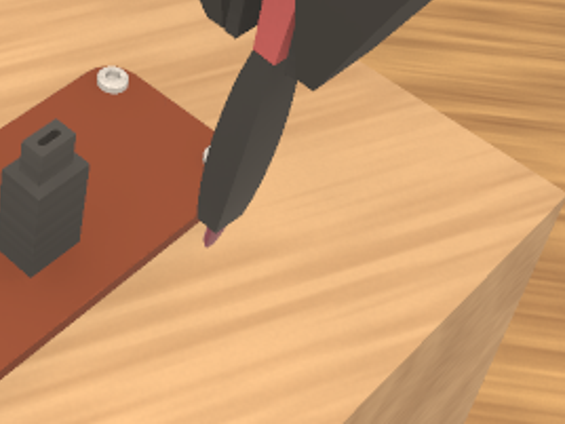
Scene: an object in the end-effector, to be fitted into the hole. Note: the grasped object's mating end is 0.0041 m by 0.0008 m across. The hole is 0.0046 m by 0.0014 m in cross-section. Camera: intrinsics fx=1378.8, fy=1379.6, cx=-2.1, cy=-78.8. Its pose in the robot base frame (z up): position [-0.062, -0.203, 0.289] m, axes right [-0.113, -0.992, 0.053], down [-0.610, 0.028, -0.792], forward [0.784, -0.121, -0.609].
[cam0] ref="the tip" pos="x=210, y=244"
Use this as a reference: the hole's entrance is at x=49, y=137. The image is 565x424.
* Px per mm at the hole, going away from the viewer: 4.6
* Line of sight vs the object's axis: 42.7 degrees
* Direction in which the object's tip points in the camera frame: [-0.13, 0.79, 0.60]
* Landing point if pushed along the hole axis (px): x=198, y=298
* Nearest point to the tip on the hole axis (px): x=54, y=84
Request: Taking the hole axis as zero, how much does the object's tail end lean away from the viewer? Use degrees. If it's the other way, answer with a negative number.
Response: +1.3
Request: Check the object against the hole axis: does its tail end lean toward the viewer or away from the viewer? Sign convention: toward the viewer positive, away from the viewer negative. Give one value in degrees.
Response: -1.3
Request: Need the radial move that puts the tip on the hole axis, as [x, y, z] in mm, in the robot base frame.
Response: [32.4, 16.9, 0.0]
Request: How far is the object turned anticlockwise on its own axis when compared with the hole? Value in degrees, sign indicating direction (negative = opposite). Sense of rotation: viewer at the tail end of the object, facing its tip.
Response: -1.7
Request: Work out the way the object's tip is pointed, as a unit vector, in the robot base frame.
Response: [0.00, 0.08, -1.00]
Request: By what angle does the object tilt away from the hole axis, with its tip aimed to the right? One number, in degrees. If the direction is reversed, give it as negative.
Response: -4.4
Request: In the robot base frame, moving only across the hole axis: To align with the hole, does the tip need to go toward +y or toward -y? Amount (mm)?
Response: +y, 17 mm
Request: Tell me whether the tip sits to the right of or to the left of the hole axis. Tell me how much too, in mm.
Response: Right, 26 mm
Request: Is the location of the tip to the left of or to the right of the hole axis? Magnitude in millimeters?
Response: Right, 26 mm
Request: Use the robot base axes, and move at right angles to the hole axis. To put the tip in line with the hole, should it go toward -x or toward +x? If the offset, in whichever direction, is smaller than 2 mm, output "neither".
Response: +x
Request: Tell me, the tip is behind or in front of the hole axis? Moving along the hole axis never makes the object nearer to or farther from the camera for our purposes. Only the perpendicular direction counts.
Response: In front
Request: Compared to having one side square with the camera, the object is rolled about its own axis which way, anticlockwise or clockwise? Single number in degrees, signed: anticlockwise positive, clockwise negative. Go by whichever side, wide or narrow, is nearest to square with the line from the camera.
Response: -27.1
